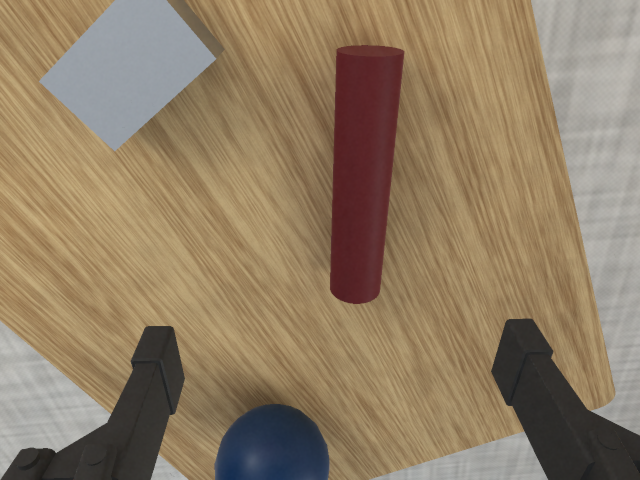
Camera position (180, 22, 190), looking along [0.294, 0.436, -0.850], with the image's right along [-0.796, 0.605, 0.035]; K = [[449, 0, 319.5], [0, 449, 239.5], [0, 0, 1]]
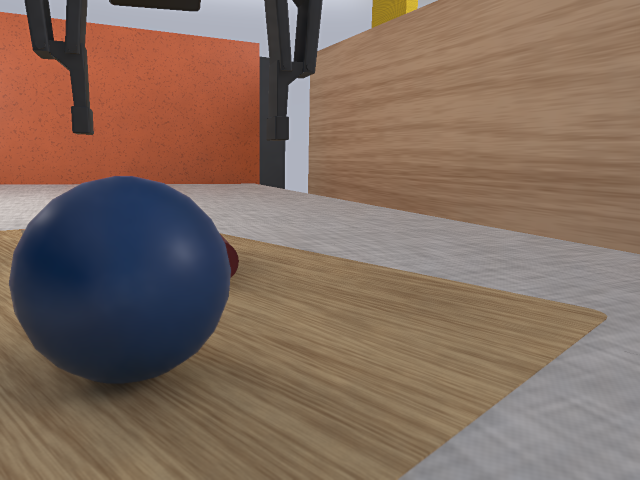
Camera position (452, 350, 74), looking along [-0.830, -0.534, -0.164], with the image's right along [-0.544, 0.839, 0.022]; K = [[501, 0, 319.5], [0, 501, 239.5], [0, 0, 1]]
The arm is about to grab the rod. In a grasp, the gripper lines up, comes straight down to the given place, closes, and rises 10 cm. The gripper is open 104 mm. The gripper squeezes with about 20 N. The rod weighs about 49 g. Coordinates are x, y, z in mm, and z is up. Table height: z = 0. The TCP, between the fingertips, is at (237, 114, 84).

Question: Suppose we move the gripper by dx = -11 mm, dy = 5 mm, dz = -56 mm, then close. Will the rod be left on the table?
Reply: Yes
